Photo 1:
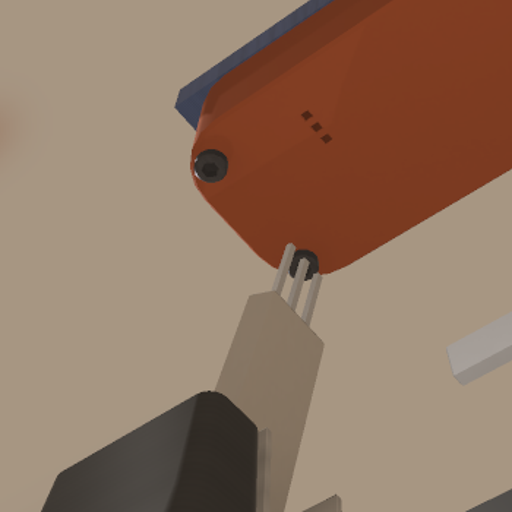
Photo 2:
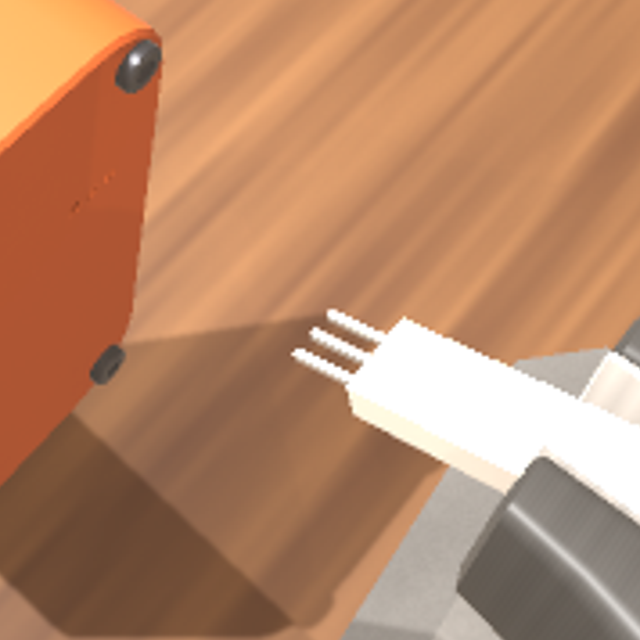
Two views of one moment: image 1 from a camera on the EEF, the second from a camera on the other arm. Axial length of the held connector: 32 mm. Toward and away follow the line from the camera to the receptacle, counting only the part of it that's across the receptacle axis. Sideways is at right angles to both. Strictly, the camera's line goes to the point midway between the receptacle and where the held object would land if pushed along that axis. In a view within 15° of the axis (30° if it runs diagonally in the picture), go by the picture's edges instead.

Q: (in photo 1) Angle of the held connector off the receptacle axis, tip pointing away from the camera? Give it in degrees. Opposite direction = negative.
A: -12
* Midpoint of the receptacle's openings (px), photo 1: (316, 127)
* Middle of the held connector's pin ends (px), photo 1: (304, 260)
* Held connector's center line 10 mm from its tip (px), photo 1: (277, 352)
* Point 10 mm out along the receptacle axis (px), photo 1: (320, 171)
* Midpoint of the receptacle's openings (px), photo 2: (92, 192)
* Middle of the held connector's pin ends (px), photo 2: (313, 334)
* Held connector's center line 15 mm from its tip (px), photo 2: (465, 409)
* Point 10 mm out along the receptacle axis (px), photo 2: (173, 254)
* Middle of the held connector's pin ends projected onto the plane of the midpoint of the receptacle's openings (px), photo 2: (100, 173)
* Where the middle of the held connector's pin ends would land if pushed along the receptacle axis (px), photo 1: (300, 130)
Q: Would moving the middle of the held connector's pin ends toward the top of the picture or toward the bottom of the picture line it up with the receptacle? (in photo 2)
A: Down
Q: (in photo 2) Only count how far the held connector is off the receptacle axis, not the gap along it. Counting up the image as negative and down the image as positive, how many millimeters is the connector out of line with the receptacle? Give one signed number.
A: -2 mm
